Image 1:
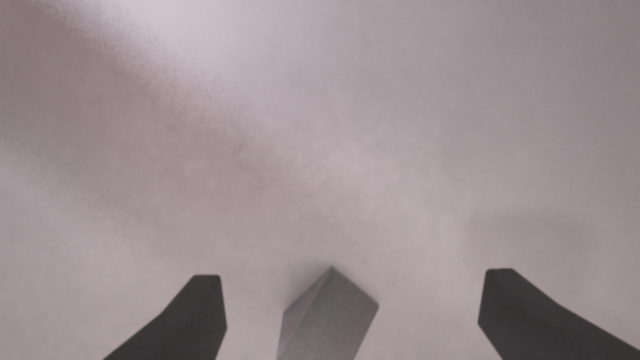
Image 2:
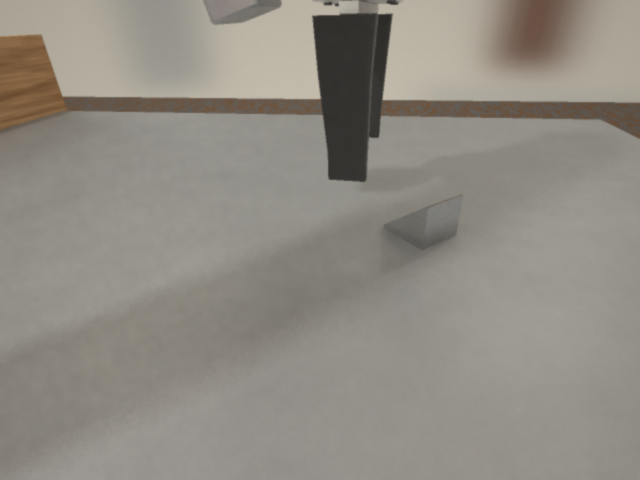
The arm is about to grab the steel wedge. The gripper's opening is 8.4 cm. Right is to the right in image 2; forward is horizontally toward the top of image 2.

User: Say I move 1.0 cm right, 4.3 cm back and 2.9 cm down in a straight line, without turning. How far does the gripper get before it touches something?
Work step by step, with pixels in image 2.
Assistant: Path of the gripper's tip: (357, 153) to (377, 218)
Height above the table: 5.5 cm to 2.5 cm
Nothing is in the way.
Answer: All the way
